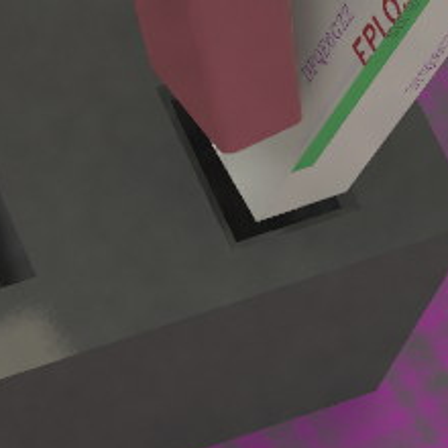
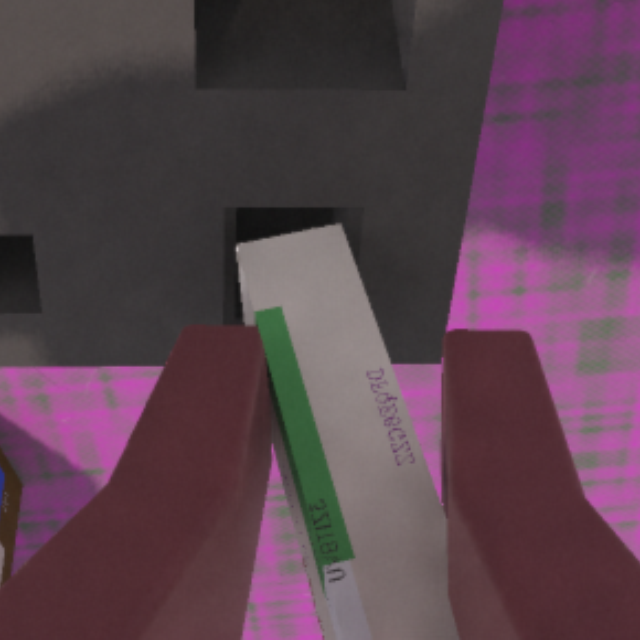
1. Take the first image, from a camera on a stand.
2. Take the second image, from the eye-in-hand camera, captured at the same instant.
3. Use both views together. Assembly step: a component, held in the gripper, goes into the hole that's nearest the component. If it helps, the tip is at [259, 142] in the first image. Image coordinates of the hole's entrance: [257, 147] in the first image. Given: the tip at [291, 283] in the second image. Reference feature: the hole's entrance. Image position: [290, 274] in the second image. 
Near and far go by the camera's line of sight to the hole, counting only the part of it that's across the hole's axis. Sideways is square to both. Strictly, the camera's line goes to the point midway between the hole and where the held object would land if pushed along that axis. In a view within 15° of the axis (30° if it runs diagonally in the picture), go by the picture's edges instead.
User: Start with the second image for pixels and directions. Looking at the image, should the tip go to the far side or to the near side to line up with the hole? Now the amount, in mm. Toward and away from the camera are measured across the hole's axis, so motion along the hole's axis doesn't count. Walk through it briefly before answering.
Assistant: The second image: tip at [291, 283], hole at [290, 274]
The first image: tip at [259, 142], hole at [257, 147]
Let g be the gap along the axis, d the offset away from the second image's camera, and s the offset to the right in the second image
s ≈ 0.0 mm
In the second image it looks 0.9 mm out along the axis: 0.74 g + 0.67 d = 0.9
In the first image it looks 0.5 mm out along the axis: 0.52 g - 0.6 d + 0.61 s = 0.5
Solving: g = 1.1 mm, d = 0.1 mm
=> 0.1 mm to the near side
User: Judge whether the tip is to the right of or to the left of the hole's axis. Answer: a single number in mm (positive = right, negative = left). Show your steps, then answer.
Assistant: Tip at [291, 283], hole at [290, 274]
Gap along the axis ≈ 1.2 mm
Pushed straight in, it lands at [290, 275]
Its miss has a component of 0.0 px left
Scale that way ≈ 9.28 px/mm
Offset = 0.0 / 9.28 = 0.0 mm
=> 0.0
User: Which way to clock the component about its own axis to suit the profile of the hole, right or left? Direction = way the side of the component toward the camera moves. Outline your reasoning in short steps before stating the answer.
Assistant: Across its tip, its midline runs from [246, 292] to [334, 274]
Matched to the hole, that would run from [246, 289] to [334, 276]
So it's rolled about 5° left
=> Right
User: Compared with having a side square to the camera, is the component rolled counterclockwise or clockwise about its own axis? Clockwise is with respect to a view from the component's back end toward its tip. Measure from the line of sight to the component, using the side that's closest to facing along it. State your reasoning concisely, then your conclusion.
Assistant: Across its tip, its midline runs from [246, 292] to [334, 274]
Square to the camera, that would run from [247, 296] to [334, 269]
So it's rolled about 8° clockwise
=> Clockwise
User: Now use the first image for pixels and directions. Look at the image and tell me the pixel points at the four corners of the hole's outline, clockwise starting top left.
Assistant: [171, 93], [275, 61], [344, 202], [238, 236]
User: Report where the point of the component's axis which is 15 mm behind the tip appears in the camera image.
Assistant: [315, 58]
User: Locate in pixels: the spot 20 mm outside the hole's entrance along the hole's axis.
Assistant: [297, 43]
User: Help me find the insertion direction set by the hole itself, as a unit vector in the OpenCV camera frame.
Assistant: [-0.02, 0.35, 0.94]
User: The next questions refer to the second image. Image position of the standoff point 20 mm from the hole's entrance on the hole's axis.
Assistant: [298, 428]
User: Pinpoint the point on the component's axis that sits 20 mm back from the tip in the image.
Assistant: [337, 435]
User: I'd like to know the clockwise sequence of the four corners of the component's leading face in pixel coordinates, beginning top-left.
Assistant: [241, 243], [332, 224], [336, 320], [251, 338]
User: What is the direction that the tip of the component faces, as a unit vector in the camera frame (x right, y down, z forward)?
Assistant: [-0.24, -0.64, 0.73]
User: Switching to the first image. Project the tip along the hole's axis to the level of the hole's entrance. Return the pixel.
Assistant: [257, 148]
